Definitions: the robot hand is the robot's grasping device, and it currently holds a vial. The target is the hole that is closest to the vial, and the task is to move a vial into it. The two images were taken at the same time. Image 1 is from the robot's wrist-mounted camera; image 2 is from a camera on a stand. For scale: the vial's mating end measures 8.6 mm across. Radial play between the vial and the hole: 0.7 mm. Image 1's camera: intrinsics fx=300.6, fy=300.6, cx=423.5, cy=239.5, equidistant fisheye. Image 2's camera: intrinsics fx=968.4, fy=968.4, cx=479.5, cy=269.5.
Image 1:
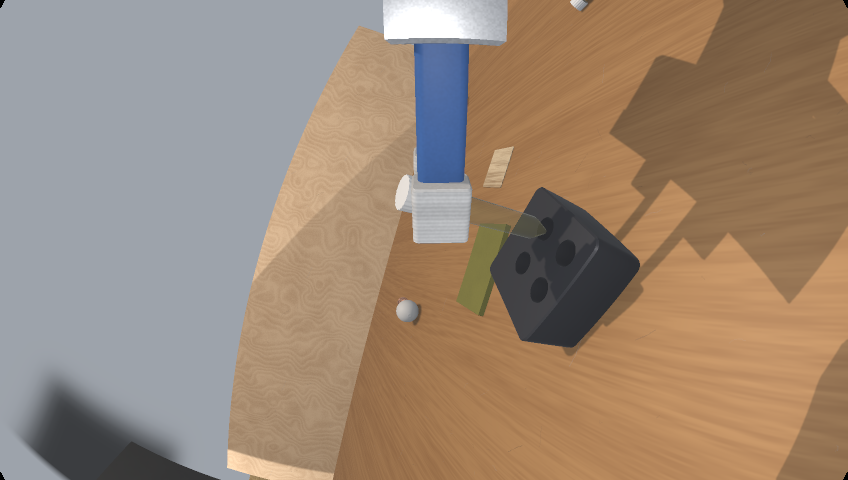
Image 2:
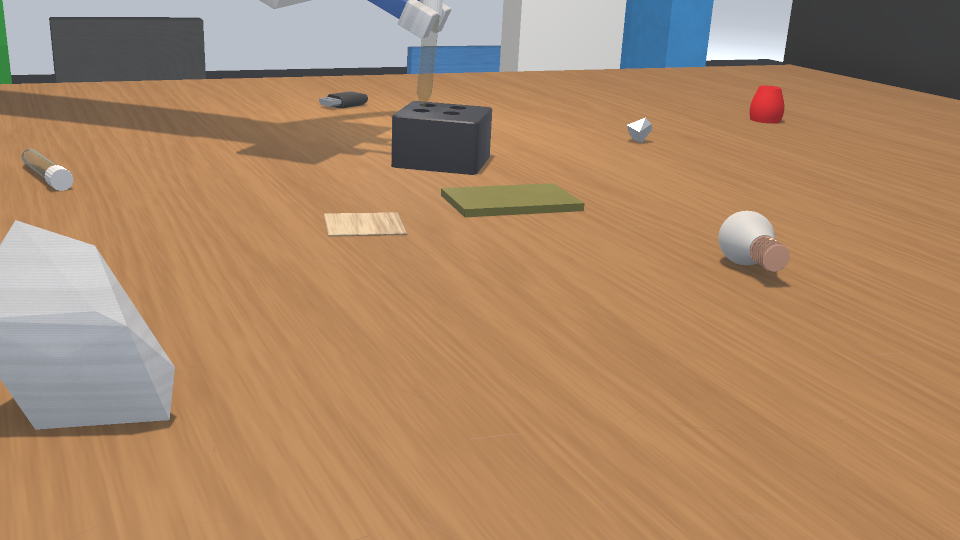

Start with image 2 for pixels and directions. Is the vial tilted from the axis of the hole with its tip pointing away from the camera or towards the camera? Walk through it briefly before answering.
If it were straight, the vial would be seen about 79° from end-on
It's seen about 89° from end-on
Its tail end leans 89 - 79 = 10° away from the camera, so its tip points towards the camera
So: Towards

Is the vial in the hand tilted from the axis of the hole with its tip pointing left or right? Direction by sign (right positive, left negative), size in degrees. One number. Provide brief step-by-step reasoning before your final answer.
Tip at (422, 106)
50 mm back along its center line: (431, 16)
If it were straight, that would be at (425, 16)
The difference has a component of 6.2 px right
At about 1.81 px/mm, that's 6.2 / 1.81 = 3.4 mm
Its tail end leans asin(3.4 / 50) = 4° that way, so its tip points left
So: -4

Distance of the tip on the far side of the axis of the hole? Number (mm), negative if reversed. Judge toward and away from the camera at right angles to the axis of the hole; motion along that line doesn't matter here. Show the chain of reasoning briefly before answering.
Image 2: tip at (422, 106), hole at (421, 110)
Image 1: tip at (544, 231), hole at (545, 228)
Let g be the gap along the axis, d the offset away from image 2's camera, and s the offset to the right in image 2
s ≈ 0.8 mm
In image 2 it looks 2.1 mm out along the axis: 0.98 g + 0.19 d = 2.1
In image 1 it looks -0.1 mm out along the axis: 0.79 g - 0.61 d + 0.04 s = -0.1
Solving: g = 1.7 mm, d = 2.4 mm
So: 2.4
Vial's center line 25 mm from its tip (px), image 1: (496, 217)
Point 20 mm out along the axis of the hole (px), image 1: (505, 212)
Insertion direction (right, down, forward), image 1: [0.91, 0.29, 0.29]
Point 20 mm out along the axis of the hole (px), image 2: (422, 74)
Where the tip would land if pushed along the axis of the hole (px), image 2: (422, 109)
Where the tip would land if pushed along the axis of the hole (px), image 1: (547, 232)

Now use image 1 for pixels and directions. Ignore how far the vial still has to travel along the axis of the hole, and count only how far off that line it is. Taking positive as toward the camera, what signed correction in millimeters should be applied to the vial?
-2.3 mm

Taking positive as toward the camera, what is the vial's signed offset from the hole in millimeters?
+2.3 mm
